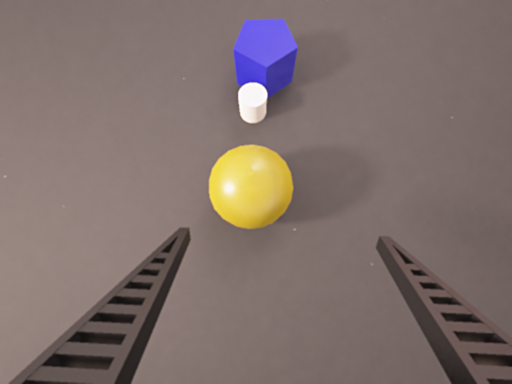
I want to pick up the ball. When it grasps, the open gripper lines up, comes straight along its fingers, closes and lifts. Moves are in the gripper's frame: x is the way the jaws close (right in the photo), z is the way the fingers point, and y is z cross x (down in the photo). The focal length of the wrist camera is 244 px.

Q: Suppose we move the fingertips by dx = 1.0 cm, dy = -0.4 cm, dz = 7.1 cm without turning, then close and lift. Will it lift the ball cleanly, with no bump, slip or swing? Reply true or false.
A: false

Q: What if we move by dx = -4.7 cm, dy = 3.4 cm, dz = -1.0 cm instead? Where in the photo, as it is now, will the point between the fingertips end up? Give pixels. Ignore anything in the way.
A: (180, 302)

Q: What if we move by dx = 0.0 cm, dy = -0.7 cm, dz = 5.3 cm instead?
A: (279, 174)

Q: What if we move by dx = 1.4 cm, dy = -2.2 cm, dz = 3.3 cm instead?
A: (309, 165)

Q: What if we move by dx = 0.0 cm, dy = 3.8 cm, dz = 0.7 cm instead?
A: (276, 284)

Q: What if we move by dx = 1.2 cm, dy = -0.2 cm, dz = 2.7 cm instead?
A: (301, 204)

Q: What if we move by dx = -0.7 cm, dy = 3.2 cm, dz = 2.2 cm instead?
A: (265, 256)

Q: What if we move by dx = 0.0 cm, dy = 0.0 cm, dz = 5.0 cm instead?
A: (278, 187)
